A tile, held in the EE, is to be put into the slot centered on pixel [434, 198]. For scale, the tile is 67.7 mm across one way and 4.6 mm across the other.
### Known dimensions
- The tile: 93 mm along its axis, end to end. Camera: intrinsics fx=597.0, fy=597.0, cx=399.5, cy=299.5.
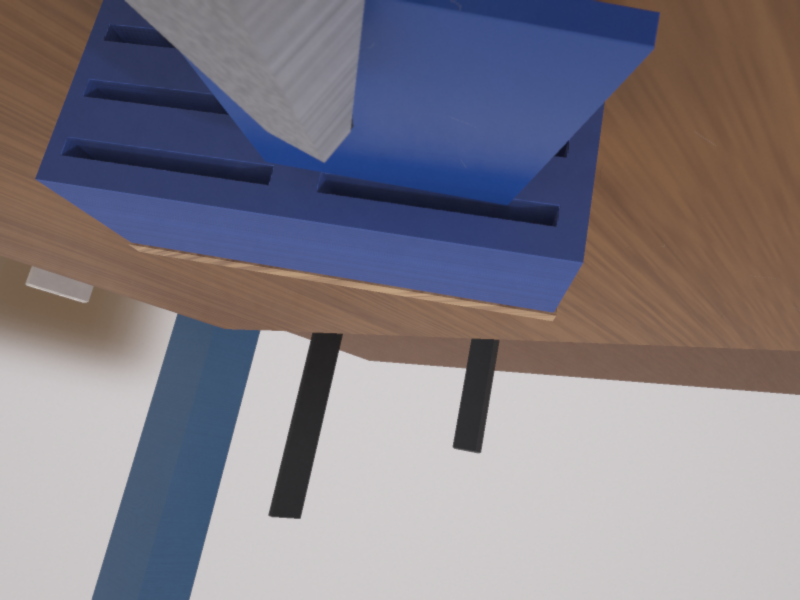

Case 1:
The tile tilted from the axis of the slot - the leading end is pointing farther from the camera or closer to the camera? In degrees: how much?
14 deg farther
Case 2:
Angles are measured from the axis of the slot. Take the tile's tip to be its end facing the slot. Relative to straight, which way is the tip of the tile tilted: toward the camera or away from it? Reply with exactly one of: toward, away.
away
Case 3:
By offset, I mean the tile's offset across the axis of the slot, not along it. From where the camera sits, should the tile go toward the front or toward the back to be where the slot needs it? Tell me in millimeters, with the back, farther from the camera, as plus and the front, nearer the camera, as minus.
-6 mm
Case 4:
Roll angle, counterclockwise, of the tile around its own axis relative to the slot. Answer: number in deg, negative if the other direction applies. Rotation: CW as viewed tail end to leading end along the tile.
1
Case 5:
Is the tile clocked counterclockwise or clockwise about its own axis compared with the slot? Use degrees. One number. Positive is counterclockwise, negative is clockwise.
1
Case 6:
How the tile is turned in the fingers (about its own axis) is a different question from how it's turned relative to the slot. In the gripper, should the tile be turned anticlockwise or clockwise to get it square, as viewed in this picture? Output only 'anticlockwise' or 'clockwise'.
clockwise
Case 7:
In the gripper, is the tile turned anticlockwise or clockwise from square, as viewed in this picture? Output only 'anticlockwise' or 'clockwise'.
anticlockwise
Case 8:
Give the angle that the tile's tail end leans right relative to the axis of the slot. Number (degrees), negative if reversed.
4
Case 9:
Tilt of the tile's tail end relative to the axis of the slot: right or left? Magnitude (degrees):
4 deg right
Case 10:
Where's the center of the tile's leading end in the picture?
[388, 175]
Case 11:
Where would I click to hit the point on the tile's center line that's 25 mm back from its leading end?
[387, 148]
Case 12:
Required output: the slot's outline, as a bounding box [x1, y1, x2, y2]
[316, 172, 559, 226]
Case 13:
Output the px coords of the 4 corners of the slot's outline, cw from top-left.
[321, 172], [559, 205], [556, 226], [316, 191]
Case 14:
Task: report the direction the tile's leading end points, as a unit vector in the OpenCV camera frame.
[-0.01, 0.04, 1.00]
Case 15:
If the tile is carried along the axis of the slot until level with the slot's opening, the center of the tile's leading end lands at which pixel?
[391, 188]
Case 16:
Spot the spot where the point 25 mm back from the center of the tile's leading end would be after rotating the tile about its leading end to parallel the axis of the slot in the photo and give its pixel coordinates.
[375, 126]
